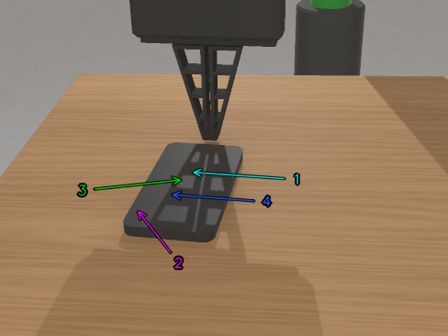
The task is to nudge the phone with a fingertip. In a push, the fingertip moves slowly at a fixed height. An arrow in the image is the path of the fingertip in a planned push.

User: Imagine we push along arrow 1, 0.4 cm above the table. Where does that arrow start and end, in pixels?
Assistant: From [284, 178] to [193, 172]

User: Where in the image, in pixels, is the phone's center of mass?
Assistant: [188, 186]

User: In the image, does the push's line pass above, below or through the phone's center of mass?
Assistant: Above it

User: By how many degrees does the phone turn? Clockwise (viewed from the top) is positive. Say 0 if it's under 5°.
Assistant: -25
